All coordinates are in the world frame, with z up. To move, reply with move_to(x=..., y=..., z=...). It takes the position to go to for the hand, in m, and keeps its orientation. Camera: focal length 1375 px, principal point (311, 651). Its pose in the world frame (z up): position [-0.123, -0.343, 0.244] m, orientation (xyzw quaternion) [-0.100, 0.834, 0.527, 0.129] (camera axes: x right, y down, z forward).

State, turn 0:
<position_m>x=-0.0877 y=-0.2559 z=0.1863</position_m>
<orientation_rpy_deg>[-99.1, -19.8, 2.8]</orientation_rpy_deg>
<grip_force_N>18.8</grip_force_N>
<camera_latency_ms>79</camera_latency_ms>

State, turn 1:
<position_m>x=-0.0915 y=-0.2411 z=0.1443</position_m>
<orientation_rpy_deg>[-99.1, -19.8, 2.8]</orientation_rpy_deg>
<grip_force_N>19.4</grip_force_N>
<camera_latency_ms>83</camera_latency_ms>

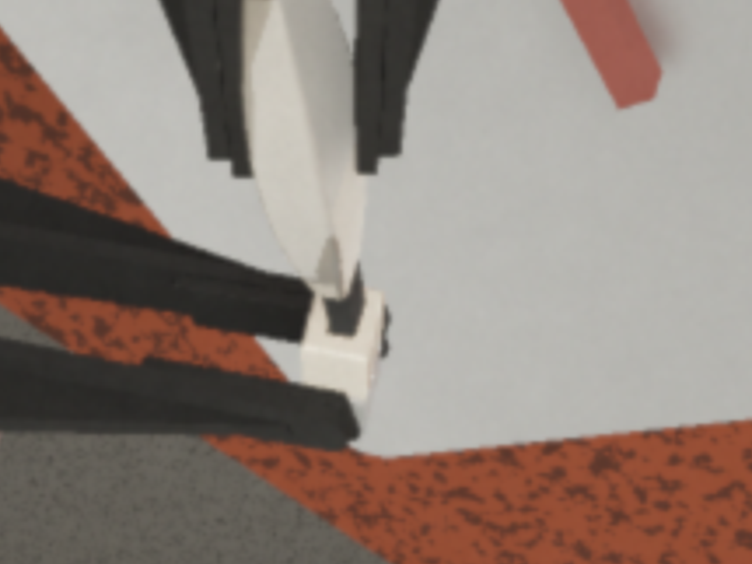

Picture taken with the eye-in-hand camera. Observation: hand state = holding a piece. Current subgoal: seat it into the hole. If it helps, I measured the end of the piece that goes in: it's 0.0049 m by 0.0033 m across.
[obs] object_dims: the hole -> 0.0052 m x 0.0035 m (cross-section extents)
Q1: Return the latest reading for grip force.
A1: 19.4 N

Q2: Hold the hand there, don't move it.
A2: move_to(x=-0.0915, y=-0.2411, z=0.1443)

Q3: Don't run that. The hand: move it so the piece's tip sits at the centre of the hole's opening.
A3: move_to(x=-0.0898, y=-0.2358, z=0.1404)
